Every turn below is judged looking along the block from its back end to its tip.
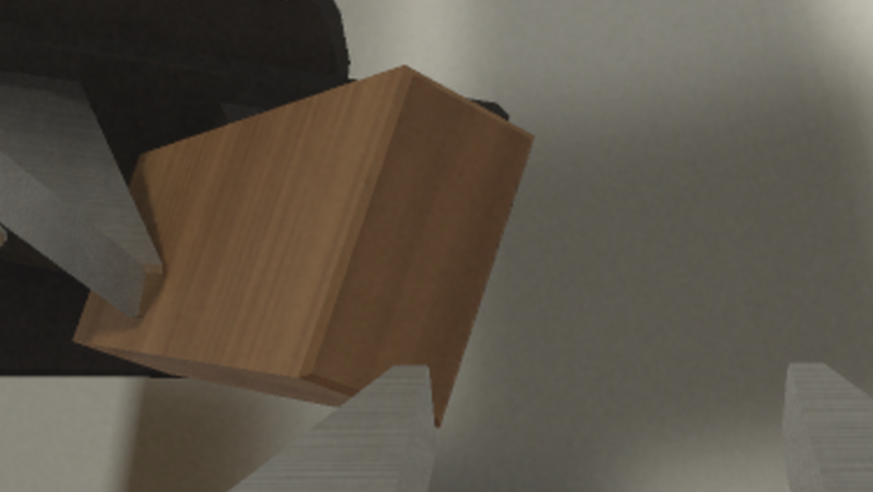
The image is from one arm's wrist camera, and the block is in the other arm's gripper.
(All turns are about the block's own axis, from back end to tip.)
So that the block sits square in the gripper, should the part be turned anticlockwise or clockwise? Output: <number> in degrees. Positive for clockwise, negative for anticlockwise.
+18
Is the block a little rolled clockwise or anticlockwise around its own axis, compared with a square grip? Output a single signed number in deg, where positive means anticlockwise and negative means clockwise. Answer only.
+18
